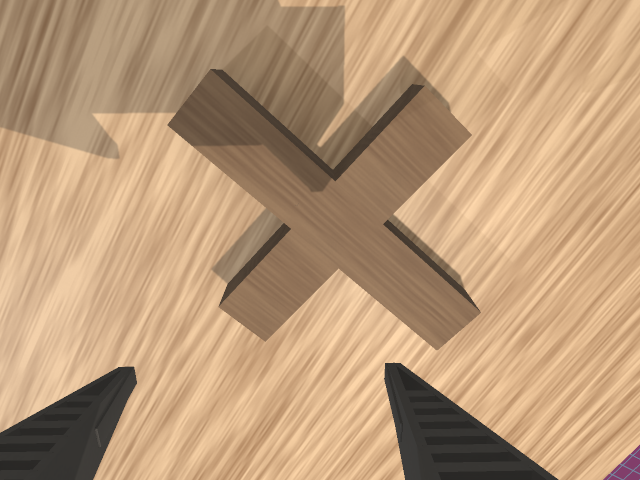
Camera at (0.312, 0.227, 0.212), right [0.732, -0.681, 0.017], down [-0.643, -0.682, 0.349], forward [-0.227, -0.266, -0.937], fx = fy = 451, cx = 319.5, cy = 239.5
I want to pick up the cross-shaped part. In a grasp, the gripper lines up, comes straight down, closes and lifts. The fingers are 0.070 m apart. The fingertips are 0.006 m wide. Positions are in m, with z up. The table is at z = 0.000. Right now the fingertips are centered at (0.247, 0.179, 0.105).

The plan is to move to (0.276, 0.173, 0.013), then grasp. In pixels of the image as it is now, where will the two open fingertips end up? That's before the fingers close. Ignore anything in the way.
(259, 221) and (411, 219)

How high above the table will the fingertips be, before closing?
0.013 m

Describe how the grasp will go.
It's held firmly, and lifts cleanly.
